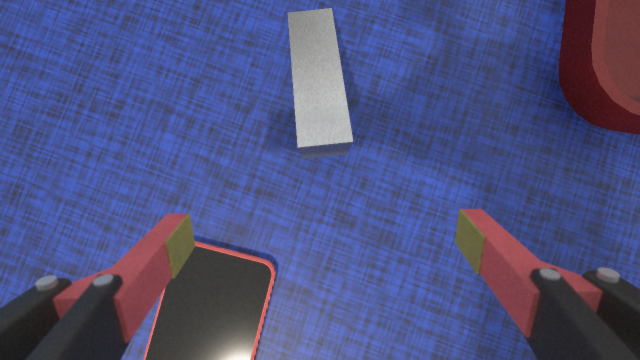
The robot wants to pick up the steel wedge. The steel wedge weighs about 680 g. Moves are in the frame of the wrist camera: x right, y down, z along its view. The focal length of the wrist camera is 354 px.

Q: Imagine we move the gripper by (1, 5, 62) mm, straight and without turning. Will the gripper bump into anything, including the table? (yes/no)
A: no

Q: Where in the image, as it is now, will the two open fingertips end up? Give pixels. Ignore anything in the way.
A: (233, 223) and (415, 221)
